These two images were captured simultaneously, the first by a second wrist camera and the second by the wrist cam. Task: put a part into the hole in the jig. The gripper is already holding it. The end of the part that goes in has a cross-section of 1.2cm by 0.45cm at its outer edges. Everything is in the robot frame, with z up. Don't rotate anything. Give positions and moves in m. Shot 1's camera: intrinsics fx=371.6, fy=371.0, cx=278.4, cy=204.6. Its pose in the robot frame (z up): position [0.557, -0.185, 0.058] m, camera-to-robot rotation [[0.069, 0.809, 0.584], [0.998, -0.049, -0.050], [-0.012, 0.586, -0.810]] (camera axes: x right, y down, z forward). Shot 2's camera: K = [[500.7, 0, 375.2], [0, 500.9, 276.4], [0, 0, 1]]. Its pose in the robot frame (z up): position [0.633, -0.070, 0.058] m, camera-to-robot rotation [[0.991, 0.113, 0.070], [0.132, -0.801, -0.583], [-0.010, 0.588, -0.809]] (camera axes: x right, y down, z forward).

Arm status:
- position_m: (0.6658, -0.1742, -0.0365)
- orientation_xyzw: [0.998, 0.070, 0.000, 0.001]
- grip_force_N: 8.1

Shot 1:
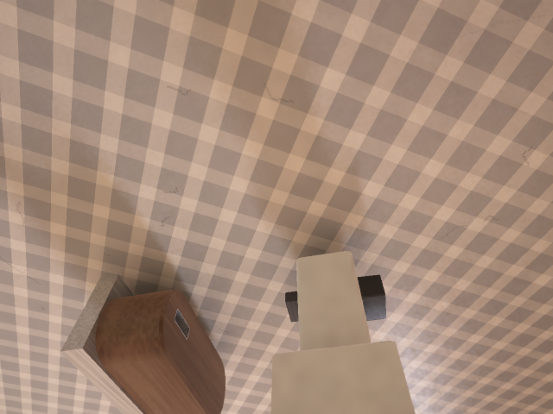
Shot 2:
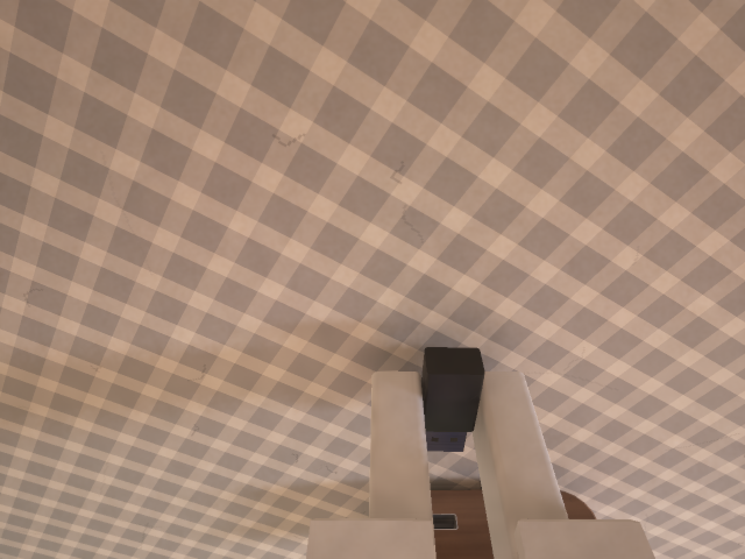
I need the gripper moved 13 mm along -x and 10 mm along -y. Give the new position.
(0.6528, -0.1842, -0.0365)
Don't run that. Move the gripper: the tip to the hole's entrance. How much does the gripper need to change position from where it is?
(0.0074, -0.0412, 0.0002)
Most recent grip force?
8.1 N
